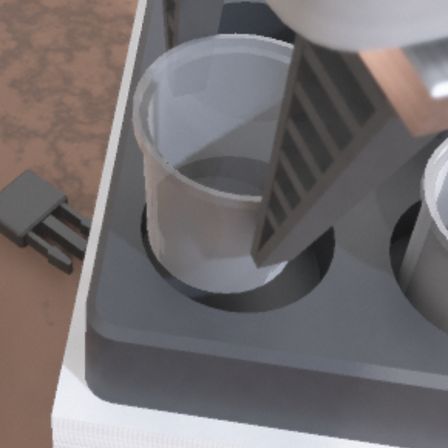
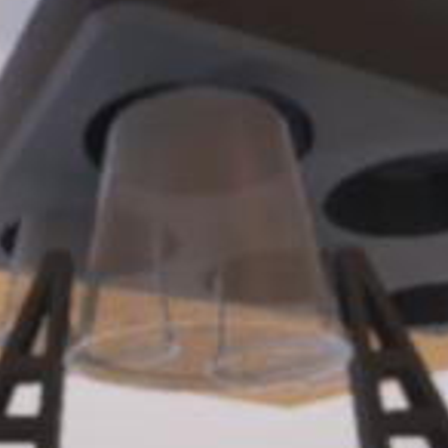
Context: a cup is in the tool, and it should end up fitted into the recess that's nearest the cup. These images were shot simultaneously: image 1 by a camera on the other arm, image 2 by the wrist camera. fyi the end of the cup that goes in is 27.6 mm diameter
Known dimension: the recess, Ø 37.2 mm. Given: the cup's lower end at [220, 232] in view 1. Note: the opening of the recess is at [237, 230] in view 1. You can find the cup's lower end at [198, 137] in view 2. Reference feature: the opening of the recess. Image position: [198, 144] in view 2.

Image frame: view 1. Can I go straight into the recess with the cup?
Yes. It's lined up and straight, so slide it straight in.

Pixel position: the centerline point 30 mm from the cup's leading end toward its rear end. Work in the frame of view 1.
[244, 121]

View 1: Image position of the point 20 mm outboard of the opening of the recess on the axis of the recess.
[254, 160]

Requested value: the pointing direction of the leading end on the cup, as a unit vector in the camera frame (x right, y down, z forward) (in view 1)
[-0.03, 0.54, 0.84]

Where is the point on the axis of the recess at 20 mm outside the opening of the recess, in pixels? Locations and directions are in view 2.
[203, 269]

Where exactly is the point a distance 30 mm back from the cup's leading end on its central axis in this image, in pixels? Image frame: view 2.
[206, 343]

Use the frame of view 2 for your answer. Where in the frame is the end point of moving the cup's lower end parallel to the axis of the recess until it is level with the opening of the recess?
[198, 132]

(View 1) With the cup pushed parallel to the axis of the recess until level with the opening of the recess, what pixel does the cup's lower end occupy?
[220, 234]
